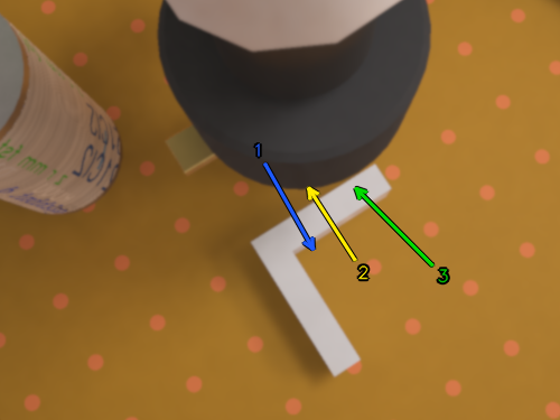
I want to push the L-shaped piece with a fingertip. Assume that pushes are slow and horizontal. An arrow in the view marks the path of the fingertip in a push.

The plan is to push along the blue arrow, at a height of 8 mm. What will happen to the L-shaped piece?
It slides along with almost no turn.
